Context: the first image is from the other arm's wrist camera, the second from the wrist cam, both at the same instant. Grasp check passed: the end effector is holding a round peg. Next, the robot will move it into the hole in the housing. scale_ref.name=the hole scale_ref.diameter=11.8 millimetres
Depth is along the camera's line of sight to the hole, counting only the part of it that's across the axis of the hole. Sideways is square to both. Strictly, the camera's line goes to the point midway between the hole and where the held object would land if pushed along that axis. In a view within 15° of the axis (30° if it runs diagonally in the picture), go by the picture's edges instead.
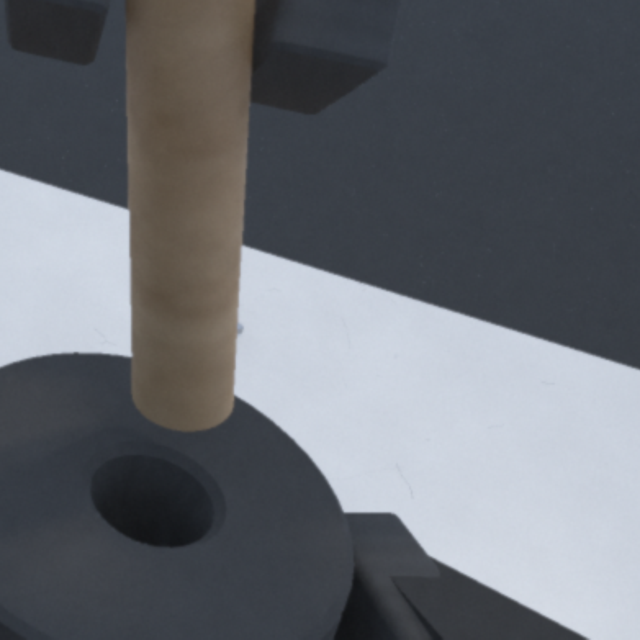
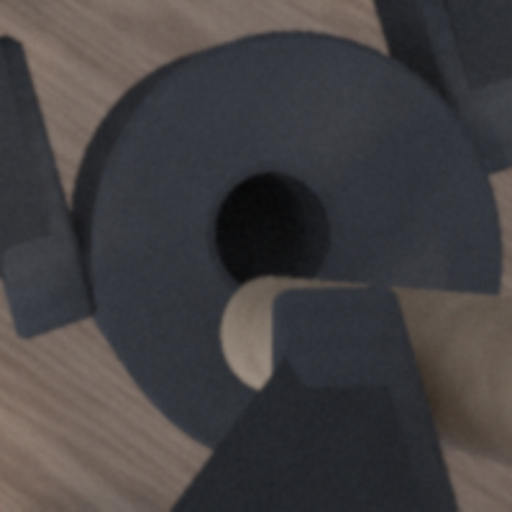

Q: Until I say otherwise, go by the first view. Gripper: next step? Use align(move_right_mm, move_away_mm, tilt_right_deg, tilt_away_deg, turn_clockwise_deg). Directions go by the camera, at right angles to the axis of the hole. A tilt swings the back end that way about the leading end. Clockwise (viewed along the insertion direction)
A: align(-1.0, -8.5, 7, 5, 0)
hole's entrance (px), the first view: [152, 491]
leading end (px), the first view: [181, 396]
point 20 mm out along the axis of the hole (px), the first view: [185, 323]
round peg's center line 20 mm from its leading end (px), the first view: [184, 231]
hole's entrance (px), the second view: [275, 233]
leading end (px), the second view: [272, 333]
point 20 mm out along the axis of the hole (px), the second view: [327, 252]
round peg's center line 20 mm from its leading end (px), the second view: [360, 350]
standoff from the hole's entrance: 5.6 mm
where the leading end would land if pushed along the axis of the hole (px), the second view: [259, 325]
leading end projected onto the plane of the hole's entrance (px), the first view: [173, 437]
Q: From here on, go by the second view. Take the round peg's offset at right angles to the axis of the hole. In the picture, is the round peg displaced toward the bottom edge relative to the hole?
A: Yes
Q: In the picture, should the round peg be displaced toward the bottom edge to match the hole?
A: No
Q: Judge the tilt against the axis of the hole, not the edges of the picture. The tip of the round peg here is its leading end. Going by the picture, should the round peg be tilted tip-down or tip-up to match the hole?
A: tip-up
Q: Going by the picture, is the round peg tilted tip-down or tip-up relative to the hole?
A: tip-down
